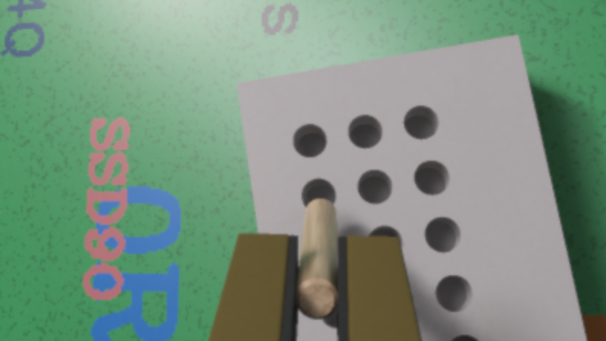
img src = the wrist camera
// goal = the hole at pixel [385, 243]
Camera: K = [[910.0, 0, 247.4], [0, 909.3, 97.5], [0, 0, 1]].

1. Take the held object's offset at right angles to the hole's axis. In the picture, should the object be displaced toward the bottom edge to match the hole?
Yes
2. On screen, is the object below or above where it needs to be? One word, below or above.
above
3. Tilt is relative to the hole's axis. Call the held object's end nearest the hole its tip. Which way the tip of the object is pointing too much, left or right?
It points too much to the left.
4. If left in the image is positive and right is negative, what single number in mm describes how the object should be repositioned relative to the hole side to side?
-9.6 mm
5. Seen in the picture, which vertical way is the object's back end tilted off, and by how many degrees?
Down, 20°
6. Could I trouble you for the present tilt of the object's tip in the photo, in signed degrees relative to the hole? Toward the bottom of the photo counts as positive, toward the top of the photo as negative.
-20°
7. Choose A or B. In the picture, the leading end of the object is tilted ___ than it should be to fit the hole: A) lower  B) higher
B
